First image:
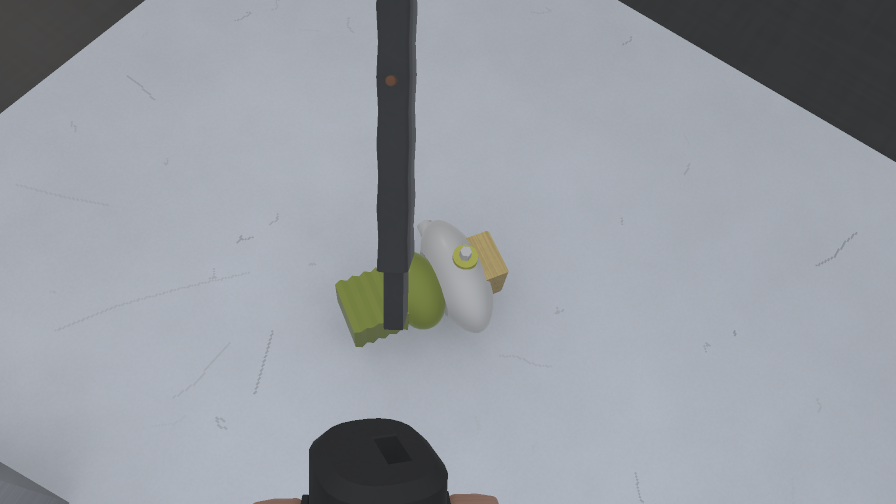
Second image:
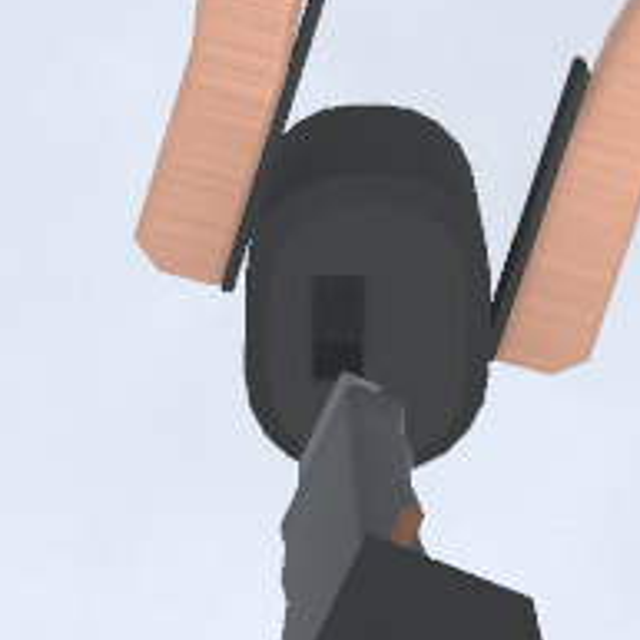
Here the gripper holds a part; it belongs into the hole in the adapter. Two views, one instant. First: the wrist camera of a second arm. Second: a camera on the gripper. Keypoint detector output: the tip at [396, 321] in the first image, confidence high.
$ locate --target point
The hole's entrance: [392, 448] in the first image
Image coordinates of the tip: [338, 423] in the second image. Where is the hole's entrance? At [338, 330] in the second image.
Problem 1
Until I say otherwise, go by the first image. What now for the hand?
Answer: Turn the part 24.1 degrees anticlockwise, as seen from its tail end. Then slide it straight in.
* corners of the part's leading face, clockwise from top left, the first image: [389, 312], [408, 313], [402, 330], [383, 330]
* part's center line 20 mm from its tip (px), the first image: [396, 183]
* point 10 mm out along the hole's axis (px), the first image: [394, 386]
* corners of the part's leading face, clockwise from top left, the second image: [342, 369], [378, 383], [334, 476], [298, 462]
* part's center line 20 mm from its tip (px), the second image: [348, 535]
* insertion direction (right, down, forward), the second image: [-0.12, -0.17, 0.98]
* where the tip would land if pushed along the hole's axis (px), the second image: [339, 329]
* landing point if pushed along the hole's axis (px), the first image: [392, 448]
